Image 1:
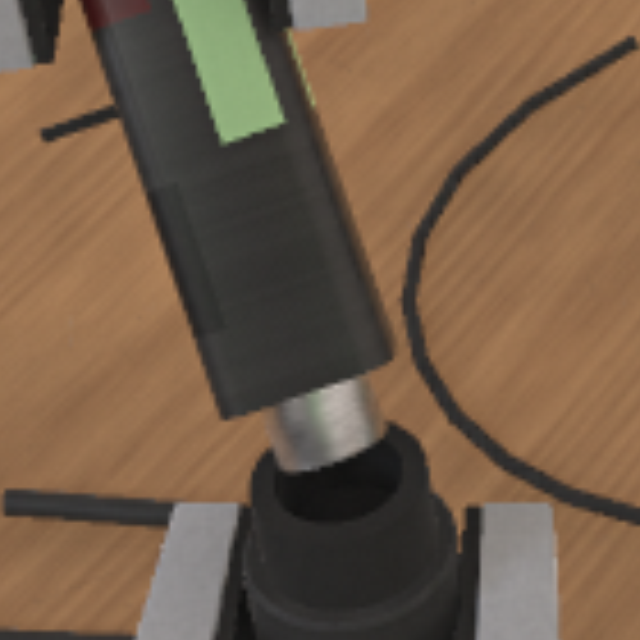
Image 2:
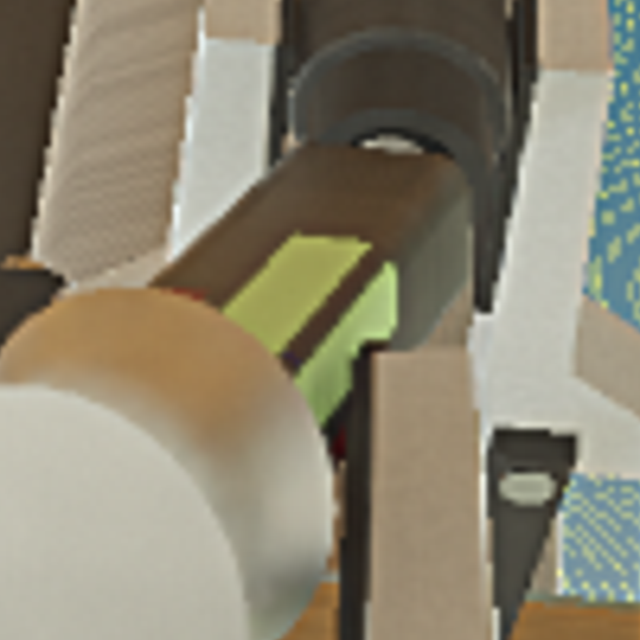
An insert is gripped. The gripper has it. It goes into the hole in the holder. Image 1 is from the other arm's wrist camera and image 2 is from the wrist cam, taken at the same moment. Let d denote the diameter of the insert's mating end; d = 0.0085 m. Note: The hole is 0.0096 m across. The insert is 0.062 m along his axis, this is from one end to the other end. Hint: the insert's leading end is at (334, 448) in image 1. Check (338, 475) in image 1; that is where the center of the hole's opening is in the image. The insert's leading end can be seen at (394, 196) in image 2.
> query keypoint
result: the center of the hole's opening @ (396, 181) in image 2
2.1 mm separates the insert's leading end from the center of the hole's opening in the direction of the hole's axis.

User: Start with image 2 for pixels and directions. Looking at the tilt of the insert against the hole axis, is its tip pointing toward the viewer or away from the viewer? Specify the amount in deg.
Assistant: 25° away
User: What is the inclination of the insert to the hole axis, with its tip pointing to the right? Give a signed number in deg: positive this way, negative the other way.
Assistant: 14
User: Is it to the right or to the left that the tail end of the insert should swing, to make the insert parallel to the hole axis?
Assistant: Right
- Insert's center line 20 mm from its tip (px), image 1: (245, 189)
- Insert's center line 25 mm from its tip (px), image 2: (285, 322)
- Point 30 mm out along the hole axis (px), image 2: (381, 539)
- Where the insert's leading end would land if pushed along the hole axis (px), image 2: (395, 175)
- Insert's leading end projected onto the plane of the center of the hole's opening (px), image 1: (337, 471)
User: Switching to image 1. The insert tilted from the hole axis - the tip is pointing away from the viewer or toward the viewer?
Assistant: Toward
